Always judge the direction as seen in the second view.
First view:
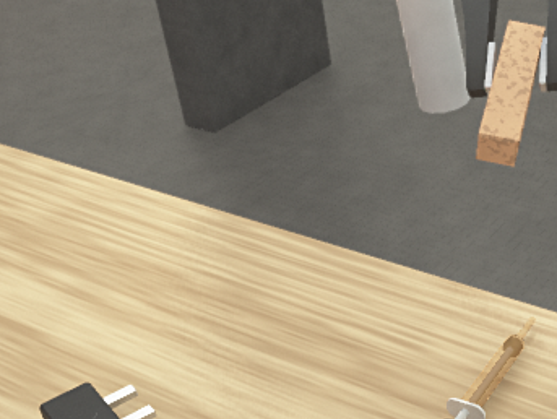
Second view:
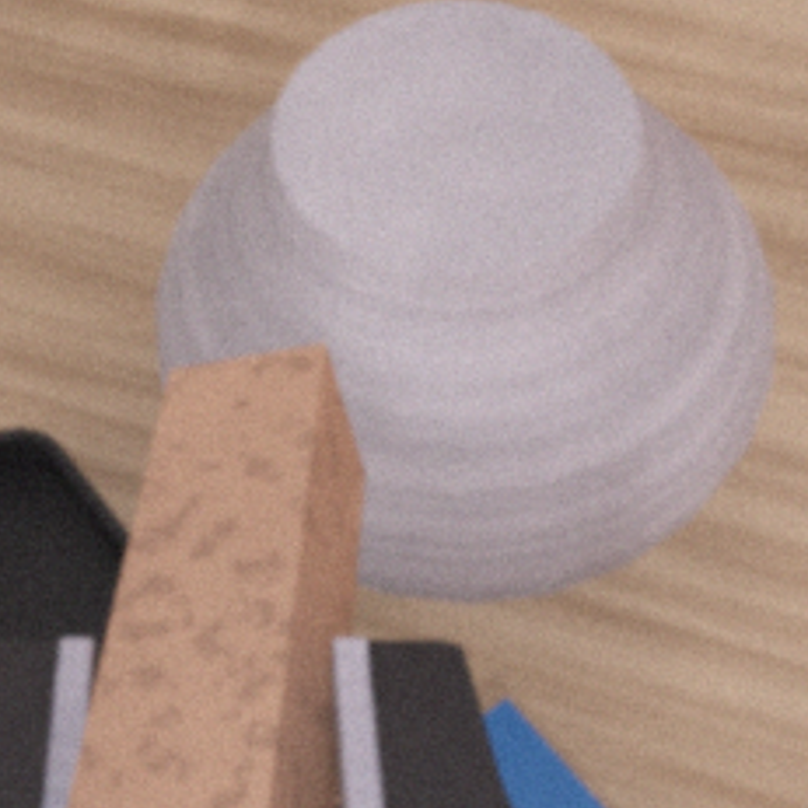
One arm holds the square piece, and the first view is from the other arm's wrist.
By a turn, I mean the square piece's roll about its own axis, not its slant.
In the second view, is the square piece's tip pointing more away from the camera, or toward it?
away
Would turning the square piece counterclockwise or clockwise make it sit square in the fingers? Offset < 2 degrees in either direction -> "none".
clockwise
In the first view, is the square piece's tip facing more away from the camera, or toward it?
toward
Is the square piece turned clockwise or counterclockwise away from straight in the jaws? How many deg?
16.0 degrees counterclockwise
